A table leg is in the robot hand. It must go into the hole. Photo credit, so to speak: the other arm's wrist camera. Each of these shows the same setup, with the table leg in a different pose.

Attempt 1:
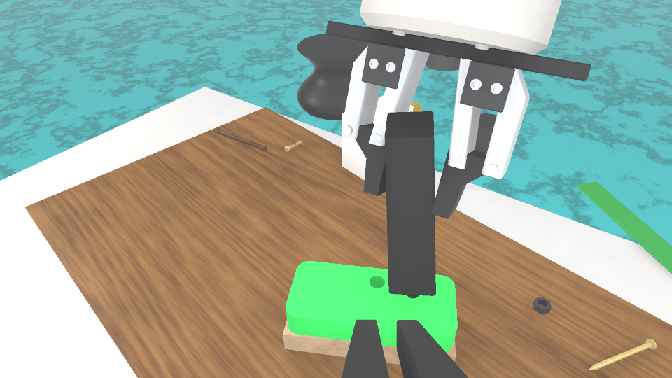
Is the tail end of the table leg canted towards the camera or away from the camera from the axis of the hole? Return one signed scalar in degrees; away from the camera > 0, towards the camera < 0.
-3
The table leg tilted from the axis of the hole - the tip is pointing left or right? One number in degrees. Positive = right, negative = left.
6
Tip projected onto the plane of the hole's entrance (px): (412, 298)
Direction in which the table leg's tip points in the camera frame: [0.12, 0.76, 0.64]
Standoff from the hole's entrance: 4.6 mm

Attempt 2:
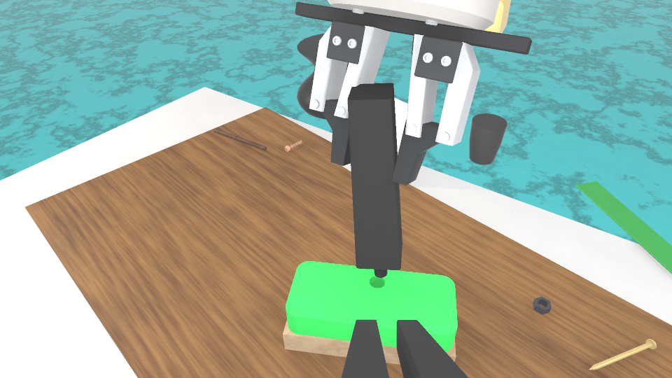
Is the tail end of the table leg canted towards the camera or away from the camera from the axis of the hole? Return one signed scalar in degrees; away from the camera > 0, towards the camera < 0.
4
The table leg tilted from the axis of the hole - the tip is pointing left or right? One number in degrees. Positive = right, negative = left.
5
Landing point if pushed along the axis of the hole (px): (380, 281)
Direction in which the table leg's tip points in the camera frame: [0.09, 0.83, 0.56]
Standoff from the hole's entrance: 7.1 mm

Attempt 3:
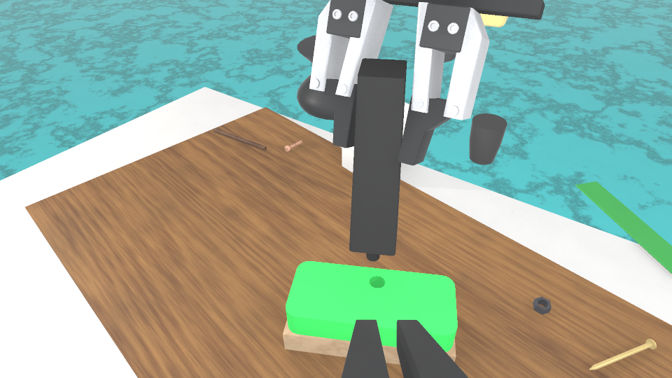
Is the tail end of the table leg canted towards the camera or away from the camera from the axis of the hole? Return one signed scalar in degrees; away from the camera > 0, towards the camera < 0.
0
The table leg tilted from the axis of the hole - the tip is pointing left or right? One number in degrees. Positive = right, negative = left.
0
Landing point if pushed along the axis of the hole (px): (371, 280)
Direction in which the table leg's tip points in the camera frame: [0.01, 0.79, 0.62]
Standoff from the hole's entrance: 20.6 mm

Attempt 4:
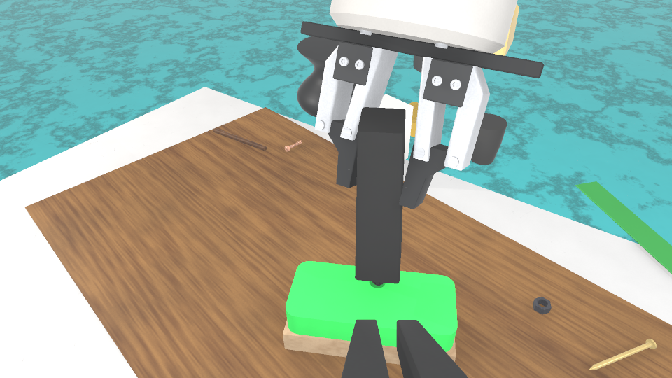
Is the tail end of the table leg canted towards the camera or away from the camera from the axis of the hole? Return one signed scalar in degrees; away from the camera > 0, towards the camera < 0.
-4
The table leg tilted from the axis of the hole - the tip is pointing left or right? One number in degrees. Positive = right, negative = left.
1
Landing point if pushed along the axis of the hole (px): (378, 281)
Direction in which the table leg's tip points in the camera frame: [0.04, 0.74, 0.67]
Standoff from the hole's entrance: 1.2 mm

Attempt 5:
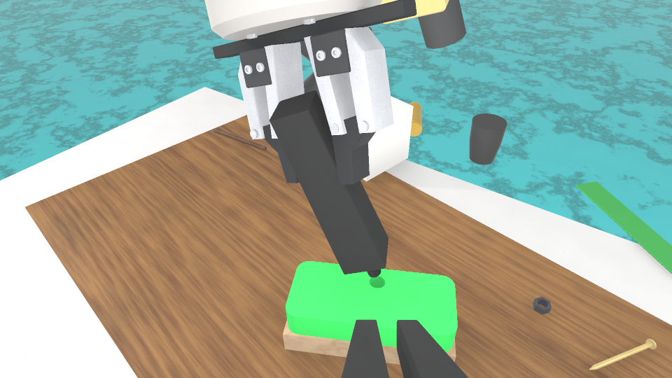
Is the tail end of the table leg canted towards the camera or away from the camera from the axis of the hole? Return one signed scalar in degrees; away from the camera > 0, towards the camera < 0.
0
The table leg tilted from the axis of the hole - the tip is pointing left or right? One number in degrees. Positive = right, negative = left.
21
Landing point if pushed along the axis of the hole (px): (374, 284)
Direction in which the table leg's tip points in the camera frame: [0.36, 0.76, 0.54]
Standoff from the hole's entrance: 10.2 mm
